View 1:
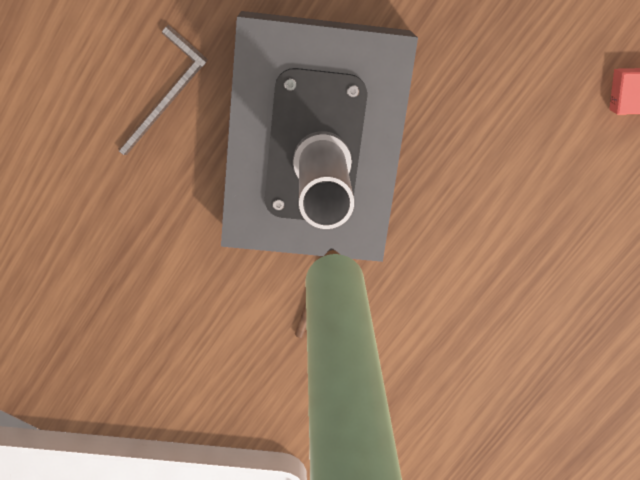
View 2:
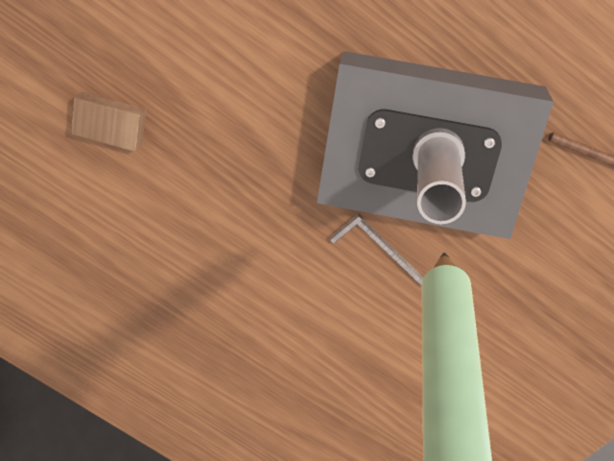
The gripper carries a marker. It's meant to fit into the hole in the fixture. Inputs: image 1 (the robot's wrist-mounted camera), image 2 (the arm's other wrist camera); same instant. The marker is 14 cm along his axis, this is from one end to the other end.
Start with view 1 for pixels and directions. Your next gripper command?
It's lined up and straight, so slide it straight in.

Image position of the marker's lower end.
[331, 250]

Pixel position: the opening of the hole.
[326, 203]

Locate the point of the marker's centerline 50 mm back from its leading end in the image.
[341, 345]

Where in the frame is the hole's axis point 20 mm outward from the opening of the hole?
[328, 226]

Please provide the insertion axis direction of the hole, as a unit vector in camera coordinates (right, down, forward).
[-0.03, -0.38, 0.93]

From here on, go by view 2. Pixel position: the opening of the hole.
[441, 202]

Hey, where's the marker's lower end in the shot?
[444, 254]

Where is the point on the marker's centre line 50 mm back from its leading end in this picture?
[450, 349]

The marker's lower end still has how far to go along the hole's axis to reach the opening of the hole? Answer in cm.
3.8 cm

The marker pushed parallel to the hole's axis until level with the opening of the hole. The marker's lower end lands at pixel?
[441, 202]

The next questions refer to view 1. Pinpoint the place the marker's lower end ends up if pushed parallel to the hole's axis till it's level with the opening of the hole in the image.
[326, 203]
